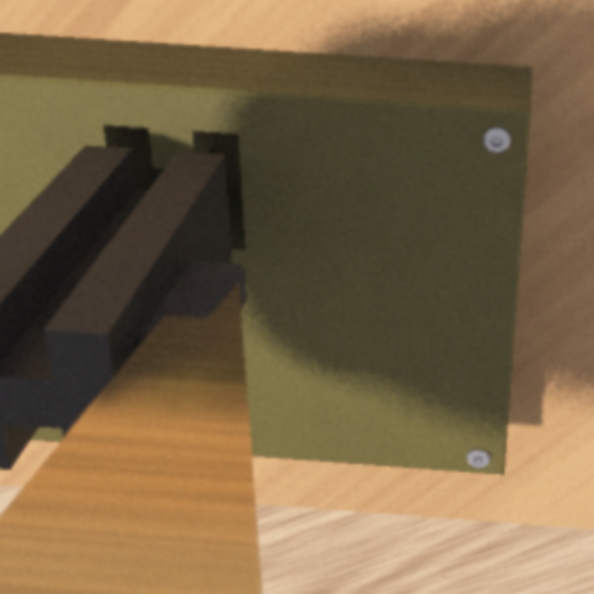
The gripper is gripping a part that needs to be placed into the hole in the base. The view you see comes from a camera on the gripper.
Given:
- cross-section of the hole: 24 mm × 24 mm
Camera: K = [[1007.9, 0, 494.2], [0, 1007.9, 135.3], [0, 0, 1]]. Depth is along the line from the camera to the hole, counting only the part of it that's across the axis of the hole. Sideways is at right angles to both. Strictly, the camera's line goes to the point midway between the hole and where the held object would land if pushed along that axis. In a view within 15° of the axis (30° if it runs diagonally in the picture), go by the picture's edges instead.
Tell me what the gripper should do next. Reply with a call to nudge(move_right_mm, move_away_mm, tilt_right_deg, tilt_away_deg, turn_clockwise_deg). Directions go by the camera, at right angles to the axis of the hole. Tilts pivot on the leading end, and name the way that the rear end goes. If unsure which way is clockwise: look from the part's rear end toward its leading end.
nudge(0.0, 0.0, 0, 0, 0)
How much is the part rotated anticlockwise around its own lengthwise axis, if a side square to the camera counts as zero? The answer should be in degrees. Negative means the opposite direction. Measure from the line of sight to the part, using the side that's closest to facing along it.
34.1
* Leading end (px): (161, 211)
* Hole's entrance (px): (176, 189)
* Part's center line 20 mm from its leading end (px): (116, 275)
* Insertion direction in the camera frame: [0.05, -0.43, 0.90]
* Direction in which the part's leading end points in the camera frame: [0.05, -0.43, 0.90]
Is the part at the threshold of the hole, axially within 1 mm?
No
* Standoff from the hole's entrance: 7.9 mm
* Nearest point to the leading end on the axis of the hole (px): (161, 210)
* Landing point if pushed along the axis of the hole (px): (176, 189)
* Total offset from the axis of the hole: 0.0 mm
